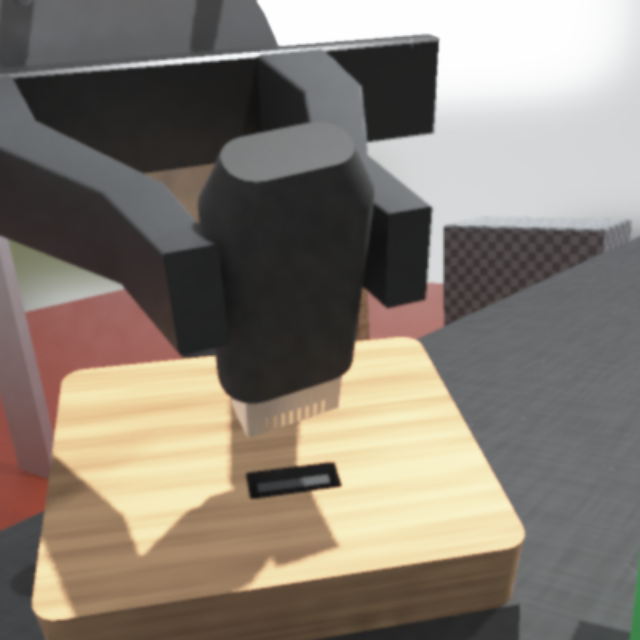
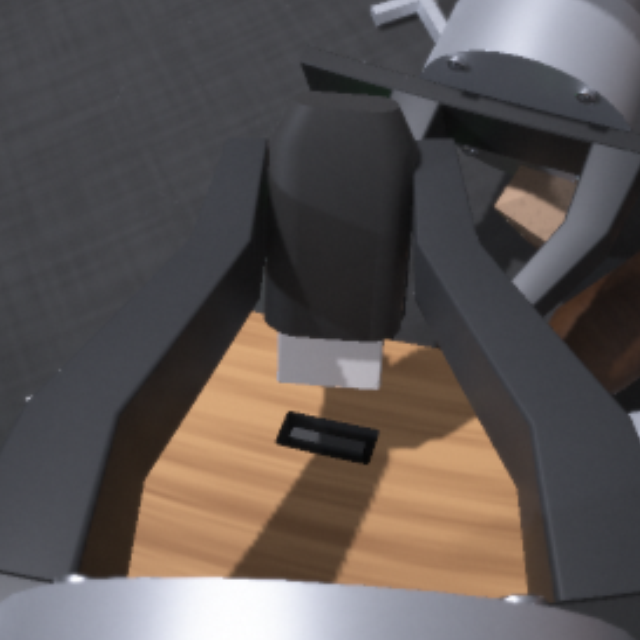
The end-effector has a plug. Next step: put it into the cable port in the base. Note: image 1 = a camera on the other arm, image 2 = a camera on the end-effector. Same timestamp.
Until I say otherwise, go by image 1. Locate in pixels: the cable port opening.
(293, 479)
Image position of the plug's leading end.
(286, 406)
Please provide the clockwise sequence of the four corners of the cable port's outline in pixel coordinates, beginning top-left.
(245, 472), (334, 460), (343, 487), (249, 500)
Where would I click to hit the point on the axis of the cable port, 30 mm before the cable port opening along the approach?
(284, 333)
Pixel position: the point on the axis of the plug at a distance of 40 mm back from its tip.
(288, 211)
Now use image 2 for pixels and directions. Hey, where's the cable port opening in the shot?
(327, 437)
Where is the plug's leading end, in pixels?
(329, 375)
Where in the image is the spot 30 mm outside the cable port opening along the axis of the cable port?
(317, 337)
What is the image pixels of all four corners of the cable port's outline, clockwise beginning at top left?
(287, 410), (380, 429), (369, 465), (273, 443)
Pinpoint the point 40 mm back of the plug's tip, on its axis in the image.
(342, 154)
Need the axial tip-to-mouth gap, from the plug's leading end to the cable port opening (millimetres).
17.5 mm
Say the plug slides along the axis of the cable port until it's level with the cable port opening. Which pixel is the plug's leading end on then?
(334, 429)
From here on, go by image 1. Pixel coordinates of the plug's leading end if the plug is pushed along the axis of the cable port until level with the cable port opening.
(291, 487)
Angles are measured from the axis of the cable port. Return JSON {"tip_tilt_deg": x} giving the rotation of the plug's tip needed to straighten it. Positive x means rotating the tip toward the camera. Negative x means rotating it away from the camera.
{"tip_tilt_deg": 20}
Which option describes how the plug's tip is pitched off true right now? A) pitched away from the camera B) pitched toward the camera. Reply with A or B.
A
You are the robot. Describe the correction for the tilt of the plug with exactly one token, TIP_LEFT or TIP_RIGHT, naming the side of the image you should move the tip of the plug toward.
TIP_RIGHT
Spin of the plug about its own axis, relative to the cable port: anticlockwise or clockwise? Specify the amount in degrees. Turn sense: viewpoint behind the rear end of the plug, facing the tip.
anticlockwise, 14°
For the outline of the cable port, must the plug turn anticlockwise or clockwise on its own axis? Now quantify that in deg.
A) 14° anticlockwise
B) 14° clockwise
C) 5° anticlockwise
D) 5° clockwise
B
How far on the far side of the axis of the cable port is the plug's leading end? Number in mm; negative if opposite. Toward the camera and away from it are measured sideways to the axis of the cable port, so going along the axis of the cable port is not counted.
-2.0
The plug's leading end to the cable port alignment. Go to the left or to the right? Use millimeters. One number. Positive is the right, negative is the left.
+0.5
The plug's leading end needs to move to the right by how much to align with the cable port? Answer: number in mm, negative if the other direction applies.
+0.5
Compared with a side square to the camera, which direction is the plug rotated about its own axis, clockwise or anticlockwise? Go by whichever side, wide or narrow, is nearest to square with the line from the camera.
anticlockwise
